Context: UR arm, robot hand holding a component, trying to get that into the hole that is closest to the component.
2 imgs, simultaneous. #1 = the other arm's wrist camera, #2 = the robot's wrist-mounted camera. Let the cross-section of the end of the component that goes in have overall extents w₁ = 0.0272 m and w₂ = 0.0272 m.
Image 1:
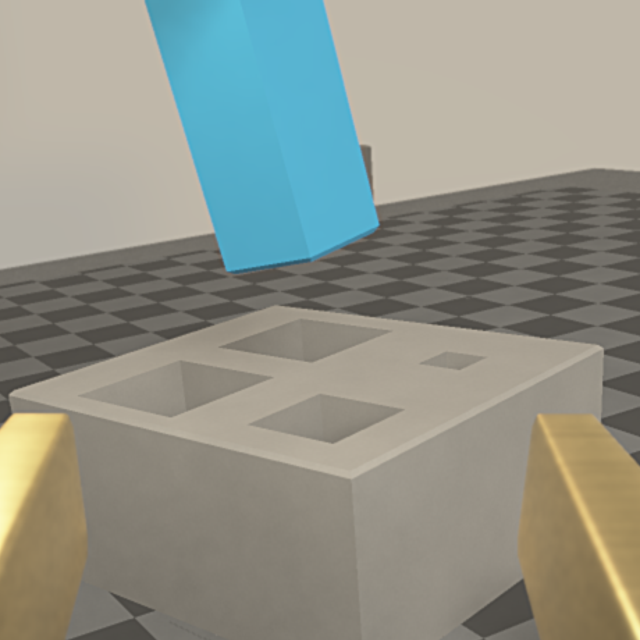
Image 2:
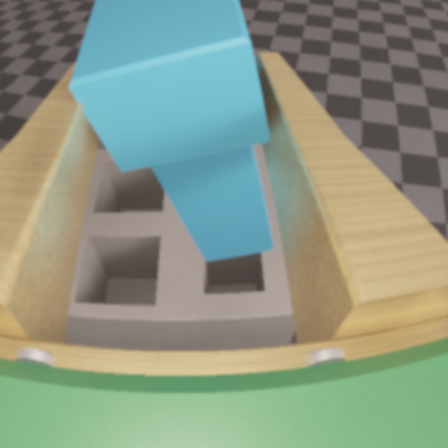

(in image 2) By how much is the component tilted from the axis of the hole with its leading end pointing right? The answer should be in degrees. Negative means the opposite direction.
10

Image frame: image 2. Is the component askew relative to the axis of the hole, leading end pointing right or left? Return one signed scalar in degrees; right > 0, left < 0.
10

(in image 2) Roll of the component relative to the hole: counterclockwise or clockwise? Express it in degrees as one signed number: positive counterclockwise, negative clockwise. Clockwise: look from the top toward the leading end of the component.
2

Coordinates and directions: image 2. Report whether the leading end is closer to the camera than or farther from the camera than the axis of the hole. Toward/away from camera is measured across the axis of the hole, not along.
Closer

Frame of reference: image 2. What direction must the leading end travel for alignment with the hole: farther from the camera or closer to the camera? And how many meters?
0.0053 m farther

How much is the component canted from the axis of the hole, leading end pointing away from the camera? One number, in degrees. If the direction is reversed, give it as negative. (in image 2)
6

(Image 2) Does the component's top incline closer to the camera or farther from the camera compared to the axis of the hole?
Closer

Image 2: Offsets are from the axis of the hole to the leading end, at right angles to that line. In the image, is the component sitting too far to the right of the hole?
Yes
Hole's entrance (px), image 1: x=326, y=417
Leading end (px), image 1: x=304, y=253
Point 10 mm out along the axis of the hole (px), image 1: x=323, y=380
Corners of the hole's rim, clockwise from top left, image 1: x=246, y=424, x=320, y=393, x=405, y=409, x=333, y=443
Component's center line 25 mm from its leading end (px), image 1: x=275, y=147
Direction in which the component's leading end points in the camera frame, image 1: [0.27, 0.89, 0.36]
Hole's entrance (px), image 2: x=233, y=267
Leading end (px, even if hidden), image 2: x=236, y=227
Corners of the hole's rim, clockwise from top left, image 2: x=203, y=244, x=260, y=241, x=265, y=291, x=203, y=294
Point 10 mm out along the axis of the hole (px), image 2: x=233, y=257
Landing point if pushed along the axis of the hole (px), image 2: x=236, y=276
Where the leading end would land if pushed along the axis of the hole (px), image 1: x=317, y=423
